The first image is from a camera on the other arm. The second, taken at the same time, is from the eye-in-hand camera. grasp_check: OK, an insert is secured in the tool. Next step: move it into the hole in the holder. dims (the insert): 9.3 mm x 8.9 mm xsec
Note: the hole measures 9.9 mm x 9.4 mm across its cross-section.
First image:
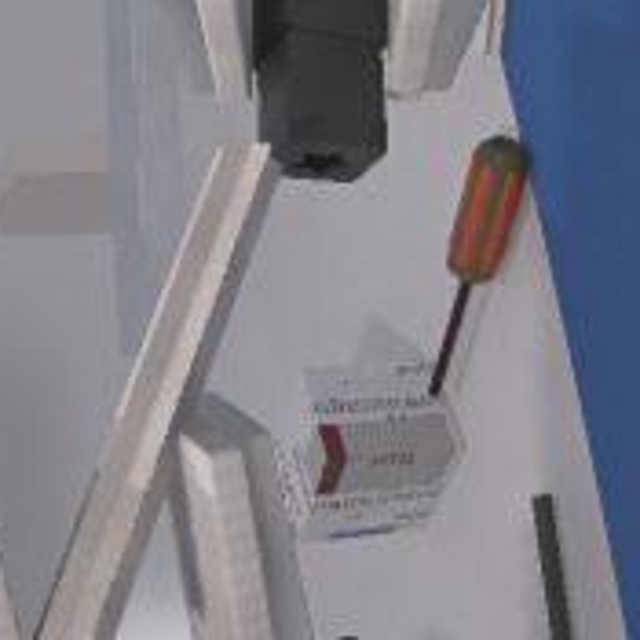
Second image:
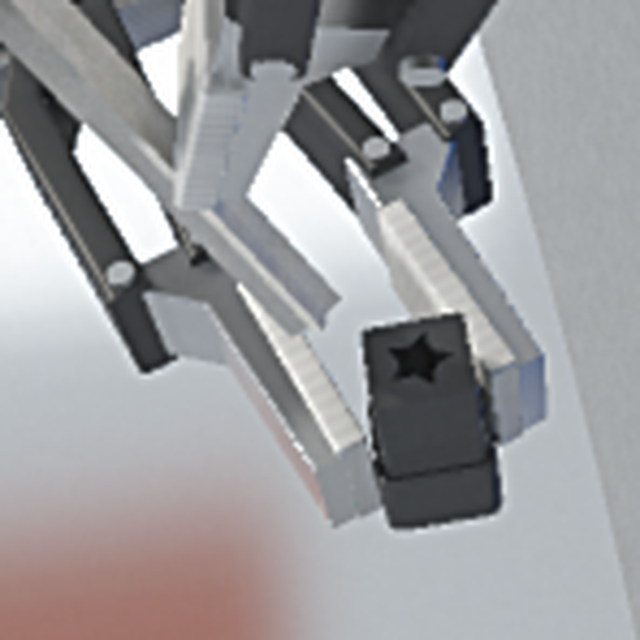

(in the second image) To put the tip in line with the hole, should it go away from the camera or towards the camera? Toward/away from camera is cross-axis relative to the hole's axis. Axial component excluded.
Towards
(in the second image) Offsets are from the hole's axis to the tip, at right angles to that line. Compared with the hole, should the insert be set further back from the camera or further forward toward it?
Further forward
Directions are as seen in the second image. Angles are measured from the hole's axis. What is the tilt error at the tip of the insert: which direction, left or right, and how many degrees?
Right, 20°
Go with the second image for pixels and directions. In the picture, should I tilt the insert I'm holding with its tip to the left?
Yes
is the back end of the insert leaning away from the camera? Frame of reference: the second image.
yes
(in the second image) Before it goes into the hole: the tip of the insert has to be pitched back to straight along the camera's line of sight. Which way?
Away from the lens
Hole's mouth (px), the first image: [322, 162]
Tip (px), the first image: [251, 150]
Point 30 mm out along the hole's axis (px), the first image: [329, 365]
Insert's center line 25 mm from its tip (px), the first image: [189, 315]
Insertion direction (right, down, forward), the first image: [-0.02, -0.94, 0.34]
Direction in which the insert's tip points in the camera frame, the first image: [0.30, -0.85, 0.43]
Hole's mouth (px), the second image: [418, 359]
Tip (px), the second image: [313, 313]
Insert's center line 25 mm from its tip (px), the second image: [220, 213]
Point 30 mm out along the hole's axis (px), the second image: [390, 215]
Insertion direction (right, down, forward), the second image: [0.30, 0.66, 0.69]
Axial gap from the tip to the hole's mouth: 3 mm
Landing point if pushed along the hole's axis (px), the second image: [317, 326]
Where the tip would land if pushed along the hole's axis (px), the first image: [250, 129]
